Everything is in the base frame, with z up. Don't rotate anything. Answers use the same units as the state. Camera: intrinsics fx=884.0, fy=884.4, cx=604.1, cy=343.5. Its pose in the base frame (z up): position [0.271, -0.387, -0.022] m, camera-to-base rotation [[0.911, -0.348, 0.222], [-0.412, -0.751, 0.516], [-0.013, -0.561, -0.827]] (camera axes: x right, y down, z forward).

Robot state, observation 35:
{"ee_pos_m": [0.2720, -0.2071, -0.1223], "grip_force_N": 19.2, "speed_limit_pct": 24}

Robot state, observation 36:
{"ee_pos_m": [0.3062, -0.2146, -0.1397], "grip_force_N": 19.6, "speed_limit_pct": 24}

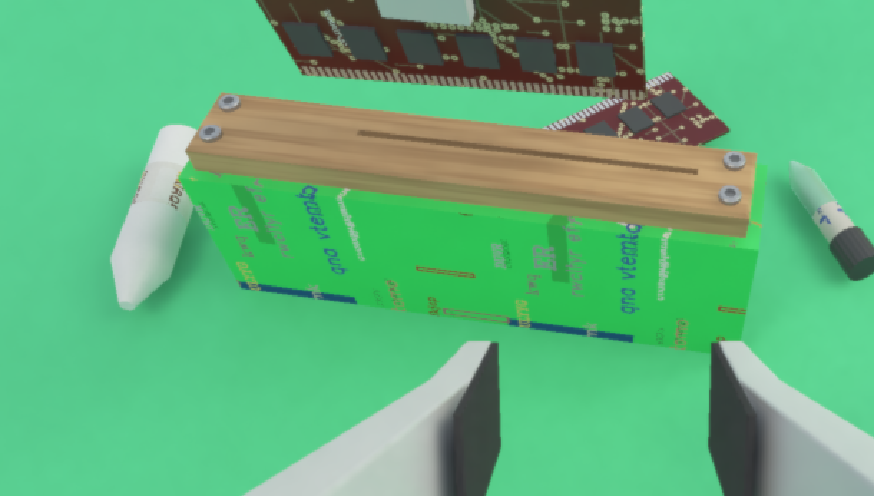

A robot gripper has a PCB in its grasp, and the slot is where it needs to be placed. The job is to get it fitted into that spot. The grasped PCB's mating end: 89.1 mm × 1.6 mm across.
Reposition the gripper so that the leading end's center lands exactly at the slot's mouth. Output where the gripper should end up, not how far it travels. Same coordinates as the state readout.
[0.3137, -0.2295, -0.1522]
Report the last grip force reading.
19.6 N
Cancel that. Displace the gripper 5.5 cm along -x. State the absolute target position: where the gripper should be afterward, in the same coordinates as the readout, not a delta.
[0.2512, -0.2146, -0.1397]
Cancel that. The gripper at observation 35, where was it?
[0.2720, -0.2071, -0.1223]
